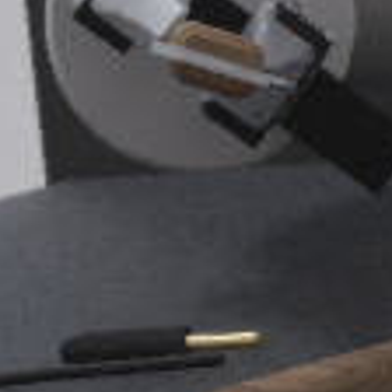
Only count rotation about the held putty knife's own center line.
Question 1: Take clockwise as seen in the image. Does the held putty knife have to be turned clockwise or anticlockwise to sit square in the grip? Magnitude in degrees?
clockwise, 19°
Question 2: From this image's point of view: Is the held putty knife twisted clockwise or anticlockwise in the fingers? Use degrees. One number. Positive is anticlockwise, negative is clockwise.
19
